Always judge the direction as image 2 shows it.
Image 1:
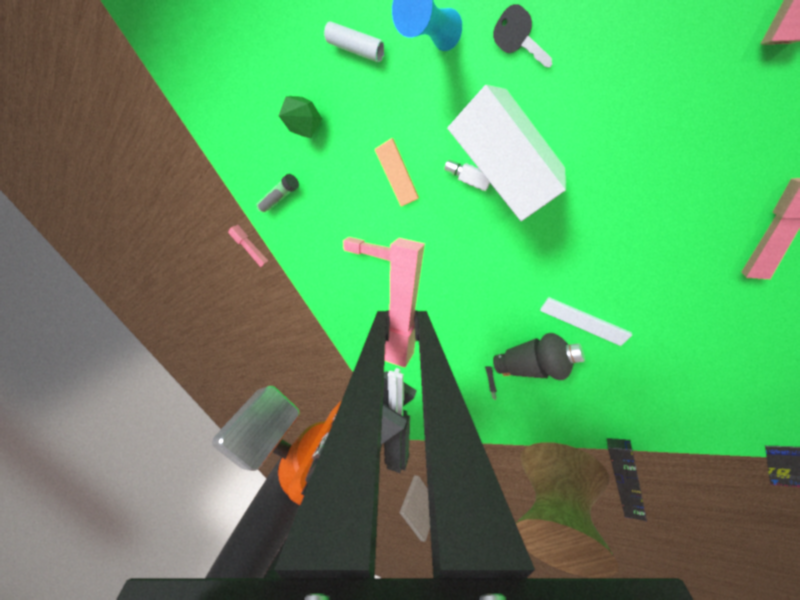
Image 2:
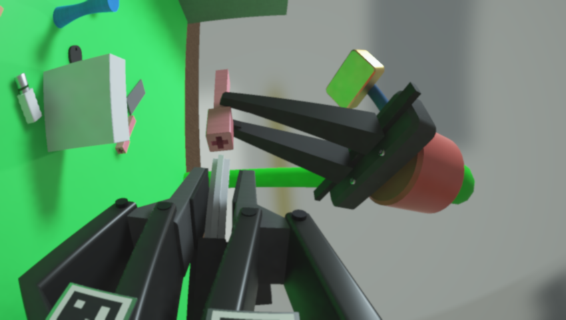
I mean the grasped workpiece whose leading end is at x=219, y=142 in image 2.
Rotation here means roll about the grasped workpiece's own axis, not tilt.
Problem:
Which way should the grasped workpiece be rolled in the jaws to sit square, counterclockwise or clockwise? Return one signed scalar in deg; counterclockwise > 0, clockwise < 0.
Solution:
-24.0

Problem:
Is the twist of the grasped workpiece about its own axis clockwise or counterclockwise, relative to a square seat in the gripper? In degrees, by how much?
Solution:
24.0° counterclockwise

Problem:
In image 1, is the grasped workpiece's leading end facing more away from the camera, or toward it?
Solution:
Away
